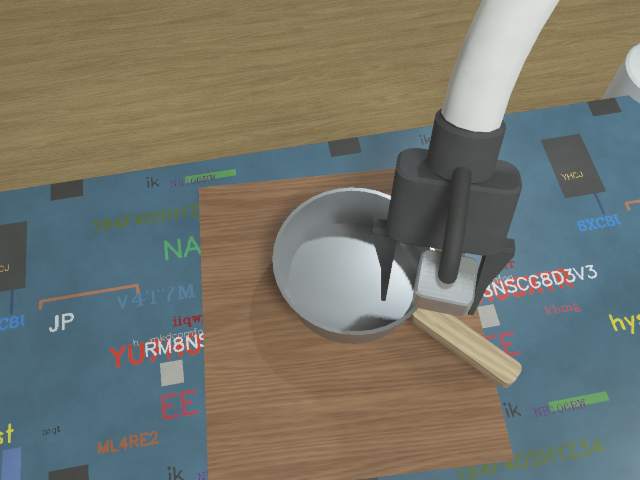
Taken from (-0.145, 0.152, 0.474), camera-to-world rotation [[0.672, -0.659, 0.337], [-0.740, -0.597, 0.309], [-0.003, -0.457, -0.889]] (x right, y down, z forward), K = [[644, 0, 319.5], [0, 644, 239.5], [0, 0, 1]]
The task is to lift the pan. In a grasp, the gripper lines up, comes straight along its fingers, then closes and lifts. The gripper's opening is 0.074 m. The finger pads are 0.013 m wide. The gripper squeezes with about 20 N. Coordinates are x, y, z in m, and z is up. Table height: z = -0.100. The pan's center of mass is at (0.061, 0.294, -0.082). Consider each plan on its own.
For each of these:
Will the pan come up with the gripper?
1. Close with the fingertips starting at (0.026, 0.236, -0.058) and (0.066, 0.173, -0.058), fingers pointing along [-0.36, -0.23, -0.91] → No
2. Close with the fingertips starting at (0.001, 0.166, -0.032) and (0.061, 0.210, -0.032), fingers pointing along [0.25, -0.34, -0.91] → No
